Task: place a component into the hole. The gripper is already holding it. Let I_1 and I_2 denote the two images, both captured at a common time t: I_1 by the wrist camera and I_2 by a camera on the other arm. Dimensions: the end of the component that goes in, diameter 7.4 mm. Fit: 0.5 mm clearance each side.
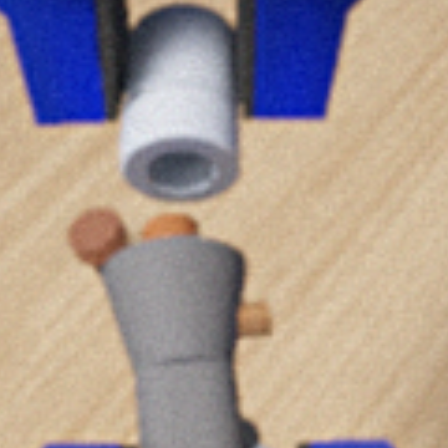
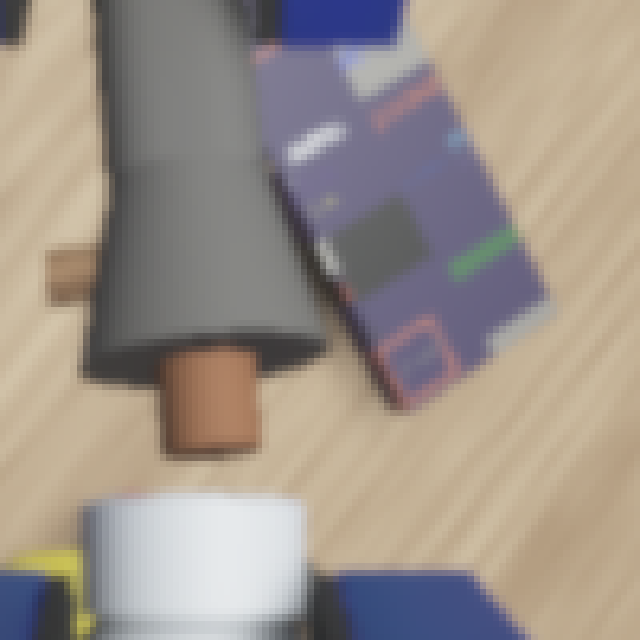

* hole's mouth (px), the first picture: (180, 172)
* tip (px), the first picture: (170, 226)
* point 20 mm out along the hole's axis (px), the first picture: (179, 317)
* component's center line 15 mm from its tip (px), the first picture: (181, 334)
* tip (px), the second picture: (213, 453)
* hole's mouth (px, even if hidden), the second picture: (191, 503)
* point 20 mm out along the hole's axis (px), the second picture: (191, 212)
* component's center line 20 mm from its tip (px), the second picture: (187, 186)
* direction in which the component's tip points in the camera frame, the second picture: [0.09, 0.98, -0.20]
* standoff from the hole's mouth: 4.1 mm
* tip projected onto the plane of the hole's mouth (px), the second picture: (213, 510)
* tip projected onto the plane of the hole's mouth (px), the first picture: (171, 200)

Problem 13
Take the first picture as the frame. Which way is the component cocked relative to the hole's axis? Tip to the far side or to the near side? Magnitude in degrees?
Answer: 2° to the near side

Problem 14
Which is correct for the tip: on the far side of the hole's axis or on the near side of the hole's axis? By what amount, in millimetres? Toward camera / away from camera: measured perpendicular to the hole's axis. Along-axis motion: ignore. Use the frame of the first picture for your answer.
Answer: 6.2 mm to the far side

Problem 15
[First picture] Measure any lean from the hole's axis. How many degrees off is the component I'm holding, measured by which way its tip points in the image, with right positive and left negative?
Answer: -5°

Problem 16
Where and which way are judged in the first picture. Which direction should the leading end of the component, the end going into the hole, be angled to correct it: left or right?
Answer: right
